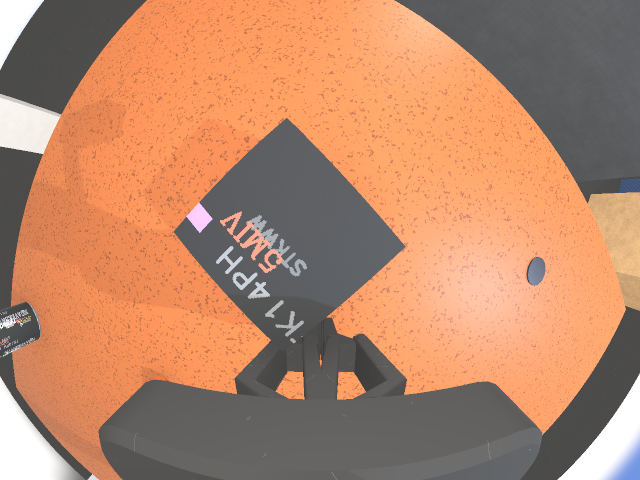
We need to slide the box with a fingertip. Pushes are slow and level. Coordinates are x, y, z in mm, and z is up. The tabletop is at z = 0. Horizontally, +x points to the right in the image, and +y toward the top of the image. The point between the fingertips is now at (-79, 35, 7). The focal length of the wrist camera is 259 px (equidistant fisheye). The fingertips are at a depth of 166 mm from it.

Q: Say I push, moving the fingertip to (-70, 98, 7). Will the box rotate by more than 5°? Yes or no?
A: Yes

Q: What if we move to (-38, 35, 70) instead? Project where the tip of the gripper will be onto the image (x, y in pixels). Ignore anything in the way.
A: (408, 381)
